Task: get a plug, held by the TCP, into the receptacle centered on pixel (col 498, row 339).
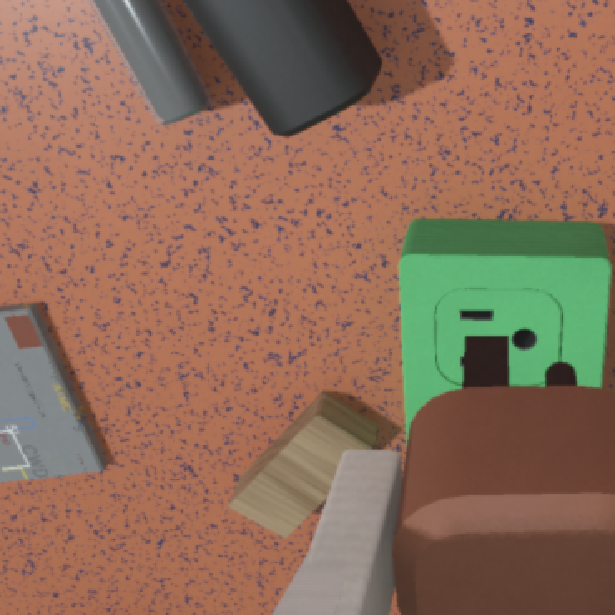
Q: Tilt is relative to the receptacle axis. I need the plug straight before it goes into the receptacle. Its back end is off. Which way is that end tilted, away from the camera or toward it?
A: Away from the camera.
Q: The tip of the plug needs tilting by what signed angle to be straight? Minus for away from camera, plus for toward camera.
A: -2°
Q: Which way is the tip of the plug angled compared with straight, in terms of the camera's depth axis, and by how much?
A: Toward the camera, 2°
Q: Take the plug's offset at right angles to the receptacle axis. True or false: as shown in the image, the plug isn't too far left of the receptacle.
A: True
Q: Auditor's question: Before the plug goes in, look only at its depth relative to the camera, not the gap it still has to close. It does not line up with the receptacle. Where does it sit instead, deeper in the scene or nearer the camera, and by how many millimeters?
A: Nearer the camera, 31.8 mm
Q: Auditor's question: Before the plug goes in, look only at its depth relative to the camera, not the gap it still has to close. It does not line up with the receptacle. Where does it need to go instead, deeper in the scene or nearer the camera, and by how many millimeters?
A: Deeper in the scene, 31.8 mm
